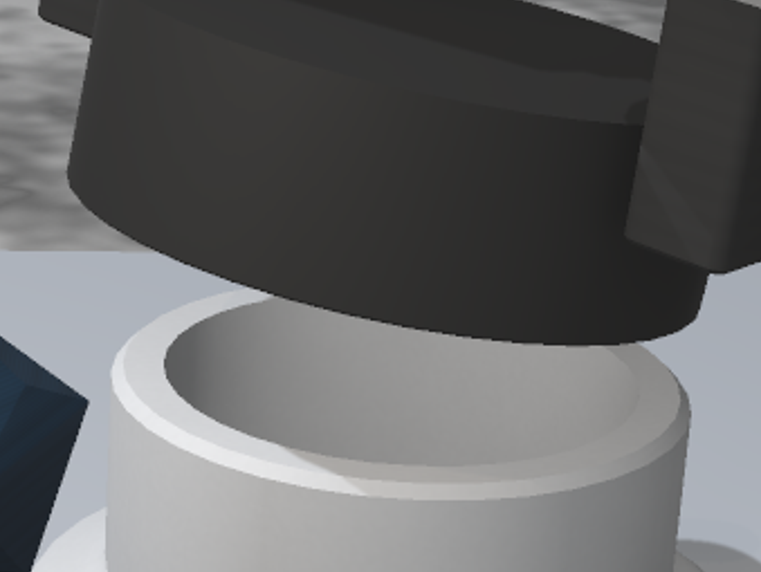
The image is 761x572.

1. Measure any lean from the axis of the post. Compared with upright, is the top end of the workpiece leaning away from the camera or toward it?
away

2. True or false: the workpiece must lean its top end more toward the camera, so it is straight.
True

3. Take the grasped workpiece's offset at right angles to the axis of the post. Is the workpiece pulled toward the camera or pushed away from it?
pushed

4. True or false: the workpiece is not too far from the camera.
False

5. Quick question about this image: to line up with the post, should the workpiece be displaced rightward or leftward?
It should be displaced rightward.

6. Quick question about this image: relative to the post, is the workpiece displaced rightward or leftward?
It's displaced leftward.

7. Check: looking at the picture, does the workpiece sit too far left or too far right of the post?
Too far left

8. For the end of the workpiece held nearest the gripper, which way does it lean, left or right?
right

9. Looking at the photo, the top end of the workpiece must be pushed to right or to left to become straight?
left

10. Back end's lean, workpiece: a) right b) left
a
